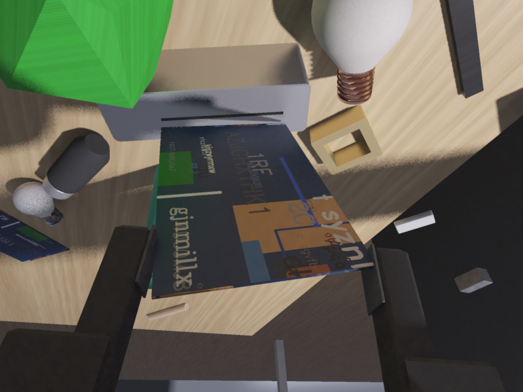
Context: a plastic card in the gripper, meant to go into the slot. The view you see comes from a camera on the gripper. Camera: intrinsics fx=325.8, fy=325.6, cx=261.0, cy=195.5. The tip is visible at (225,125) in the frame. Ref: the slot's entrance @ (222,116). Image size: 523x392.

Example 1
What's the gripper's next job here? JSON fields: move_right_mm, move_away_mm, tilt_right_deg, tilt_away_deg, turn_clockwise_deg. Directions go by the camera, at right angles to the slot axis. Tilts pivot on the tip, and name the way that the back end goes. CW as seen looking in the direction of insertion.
{"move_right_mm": -1.3, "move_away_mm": -0.5, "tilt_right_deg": -8, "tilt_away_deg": 15, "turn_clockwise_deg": -7}

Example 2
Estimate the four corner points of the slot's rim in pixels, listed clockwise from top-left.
(162,118), (281,111), (281,114), (163,121)

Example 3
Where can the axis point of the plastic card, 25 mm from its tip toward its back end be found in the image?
(233,153)

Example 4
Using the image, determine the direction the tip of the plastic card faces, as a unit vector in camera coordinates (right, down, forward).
[-0.22, -0.59, 0.78]

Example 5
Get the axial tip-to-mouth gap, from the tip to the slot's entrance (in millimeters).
5.8

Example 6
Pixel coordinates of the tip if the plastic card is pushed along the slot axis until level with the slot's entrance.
(225,117)
